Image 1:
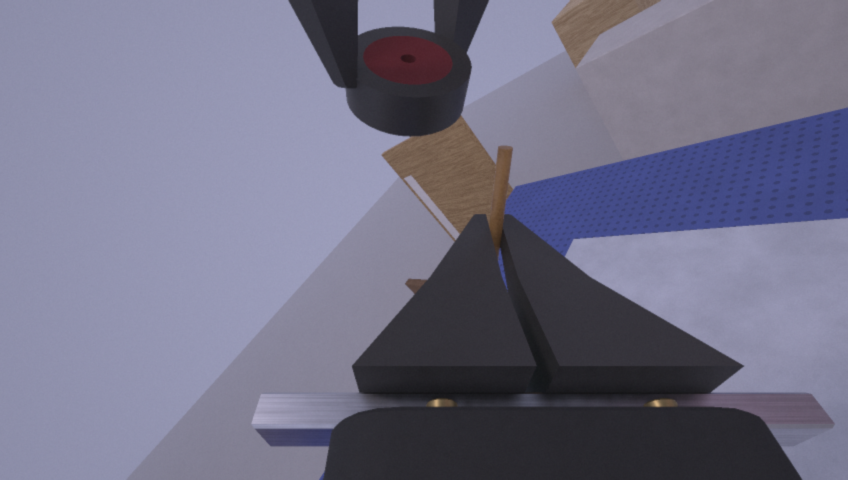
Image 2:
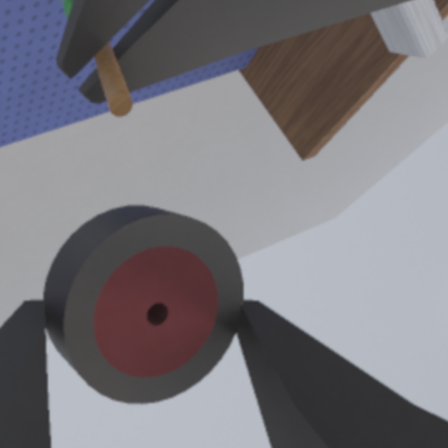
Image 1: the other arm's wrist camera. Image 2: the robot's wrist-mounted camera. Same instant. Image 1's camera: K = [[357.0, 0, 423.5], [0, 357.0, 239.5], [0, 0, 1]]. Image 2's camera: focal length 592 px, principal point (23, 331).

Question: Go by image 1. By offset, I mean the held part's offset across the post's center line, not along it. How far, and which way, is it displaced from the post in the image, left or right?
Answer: 26.8 mm left
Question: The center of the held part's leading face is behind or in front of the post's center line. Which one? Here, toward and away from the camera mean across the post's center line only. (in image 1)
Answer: Behind
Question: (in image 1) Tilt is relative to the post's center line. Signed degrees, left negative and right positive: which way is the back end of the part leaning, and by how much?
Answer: +7.1°
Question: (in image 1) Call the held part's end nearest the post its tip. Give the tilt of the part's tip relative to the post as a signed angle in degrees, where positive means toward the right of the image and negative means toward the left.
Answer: -7.1°
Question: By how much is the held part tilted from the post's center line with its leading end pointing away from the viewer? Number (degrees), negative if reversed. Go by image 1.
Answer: 26.1
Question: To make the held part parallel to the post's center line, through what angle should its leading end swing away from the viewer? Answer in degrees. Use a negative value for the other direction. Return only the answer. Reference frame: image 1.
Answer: -26.1
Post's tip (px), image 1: (505, 147)
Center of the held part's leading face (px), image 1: (405, 100)
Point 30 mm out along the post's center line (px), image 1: (523, 1)
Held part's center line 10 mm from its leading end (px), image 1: (407, 65)
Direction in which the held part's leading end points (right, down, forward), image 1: [-0.10, 0.56, 0.82]
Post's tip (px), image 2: (121, 105)
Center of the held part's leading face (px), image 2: (126, 294)
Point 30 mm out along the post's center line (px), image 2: (155, 203)
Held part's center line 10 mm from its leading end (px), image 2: (151, 310)
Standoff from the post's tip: 8.1 mm
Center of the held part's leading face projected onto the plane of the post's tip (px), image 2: (120, 268)
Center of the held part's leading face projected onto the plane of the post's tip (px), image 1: (406, 129)
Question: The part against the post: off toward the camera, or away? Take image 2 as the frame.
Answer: away
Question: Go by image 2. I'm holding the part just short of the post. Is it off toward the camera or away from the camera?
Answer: It's off away from the camera.
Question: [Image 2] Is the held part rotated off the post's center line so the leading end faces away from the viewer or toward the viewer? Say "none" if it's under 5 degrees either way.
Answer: Away
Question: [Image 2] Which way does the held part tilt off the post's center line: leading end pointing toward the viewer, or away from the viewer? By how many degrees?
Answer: 16.4 degrees away
